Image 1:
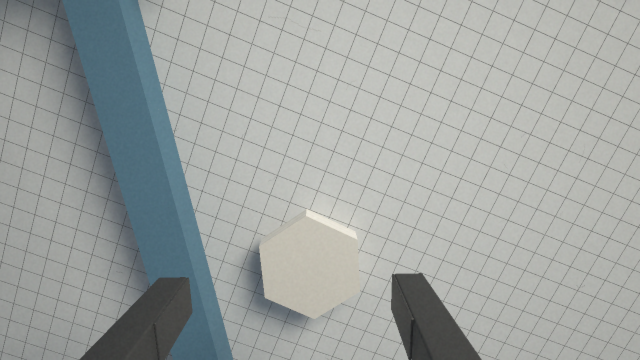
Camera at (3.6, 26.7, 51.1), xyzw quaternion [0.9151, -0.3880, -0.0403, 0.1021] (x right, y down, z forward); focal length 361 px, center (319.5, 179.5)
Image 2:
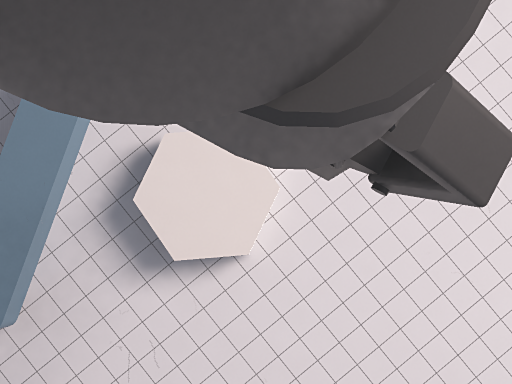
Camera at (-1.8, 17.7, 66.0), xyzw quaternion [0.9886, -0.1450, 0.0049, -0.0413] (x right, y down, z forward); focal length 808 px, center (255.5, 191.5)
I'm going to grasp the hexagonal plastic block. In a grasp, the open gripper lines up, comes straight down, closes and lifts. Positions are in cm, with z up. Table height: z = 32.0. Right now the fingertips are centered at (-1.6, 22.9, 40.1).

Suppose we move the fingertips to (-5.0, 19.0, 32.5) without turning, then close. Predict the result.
It slips out as the fingers close.
